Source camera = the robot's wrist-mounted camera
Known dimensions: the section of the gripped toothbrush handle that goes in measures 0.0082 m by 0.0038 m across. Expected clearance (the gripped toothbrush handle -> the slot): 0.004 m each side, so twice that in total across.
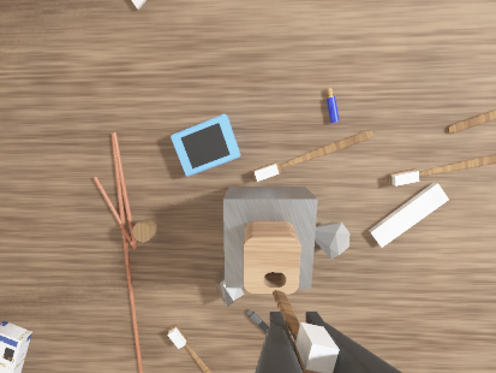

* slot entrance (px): [274, 280]
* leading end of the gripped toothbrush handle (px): [278, 292]
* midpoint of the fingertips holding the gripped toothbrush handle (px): [293, 327]
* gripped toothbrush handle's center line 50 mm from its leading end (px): [289, 317]
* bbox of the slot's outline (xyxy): [263, 272, 286, 287]
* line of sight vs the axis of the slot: 22.9 degrees
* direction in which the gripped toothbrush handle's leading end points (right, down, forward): [0.00, -0.17, 0.98]
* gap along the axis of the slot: 24 mm
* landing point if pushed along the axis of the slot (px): [276, 278]

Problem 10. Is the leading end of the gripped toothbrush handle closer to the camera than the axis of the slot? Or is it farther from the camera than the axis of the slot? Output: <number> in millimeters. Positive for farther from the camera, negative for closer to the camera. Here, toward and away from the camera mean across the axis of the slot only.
-1

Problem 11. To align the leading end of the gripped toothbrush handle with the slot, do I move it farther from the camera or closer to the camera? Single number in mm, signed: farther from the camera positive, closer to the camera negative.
1

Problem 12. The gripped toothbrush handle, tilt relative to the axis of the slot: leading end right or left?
left

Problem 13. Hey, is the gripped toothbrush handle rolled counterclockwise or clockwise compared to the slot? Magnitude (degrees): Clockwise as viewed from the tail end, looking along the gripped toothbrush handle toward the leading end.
clockwise, 12.6 degrees

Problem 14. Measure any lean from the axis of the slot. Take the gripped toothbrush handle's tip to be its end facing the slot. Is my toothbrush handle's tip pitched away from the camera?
Yes.

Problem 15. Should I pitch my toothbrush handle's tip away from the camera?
No.
